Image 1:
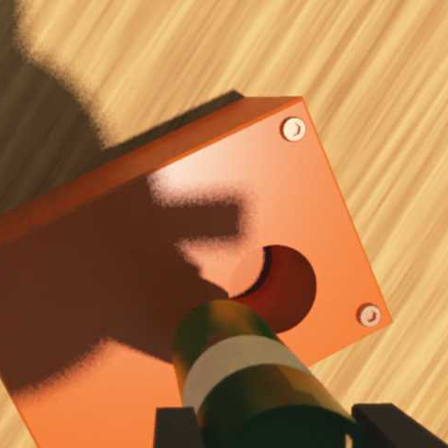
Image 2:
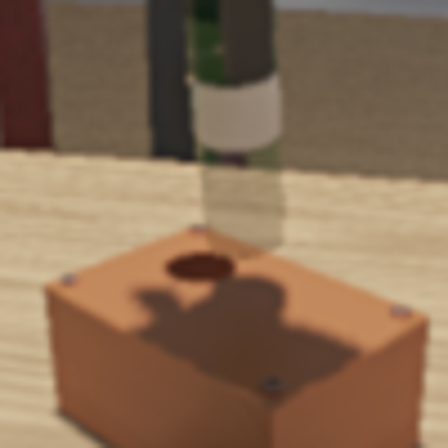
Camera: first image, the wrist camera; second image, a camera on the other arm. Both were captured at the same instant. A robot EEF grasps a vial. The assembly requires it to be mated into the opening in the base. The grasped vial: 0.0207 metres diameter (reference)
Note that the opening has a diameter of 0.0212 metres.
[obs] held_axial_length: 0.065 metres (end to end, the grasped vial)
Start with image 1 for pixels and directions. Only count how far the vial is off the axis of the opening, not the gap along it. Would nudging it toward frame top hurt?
No
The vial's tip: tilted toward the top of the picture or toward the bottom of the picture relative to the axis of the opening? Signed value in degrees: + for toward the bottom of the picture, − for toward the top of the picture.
6.6
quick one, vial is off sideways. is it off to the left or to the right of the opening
to the left
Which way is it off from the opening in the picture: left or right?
Left
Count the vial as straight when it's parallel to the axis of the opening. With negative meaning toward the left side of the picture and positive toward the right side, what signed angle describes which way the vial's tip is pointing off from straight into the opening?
+8.8°
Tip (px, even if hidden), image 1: [221, 349]
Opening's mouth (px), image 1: [273, 290]
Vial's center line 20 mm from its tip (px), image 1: [236, 377]
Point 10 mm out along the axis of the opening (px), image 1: [290, 302]
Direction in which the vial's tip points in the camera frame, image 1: [-0.01, -0.01, 1.00]
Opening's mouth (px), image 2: [200, 266]
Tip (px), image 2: [246, 238]
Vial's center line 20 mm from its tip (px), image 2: [241, 172]
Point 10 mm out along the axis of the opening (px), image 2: [199, 234]
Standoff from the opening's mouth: 14.3 mm
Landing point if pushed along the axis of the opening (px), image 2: [246, 287]
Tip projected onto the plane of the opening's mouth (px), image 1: [203, 326]
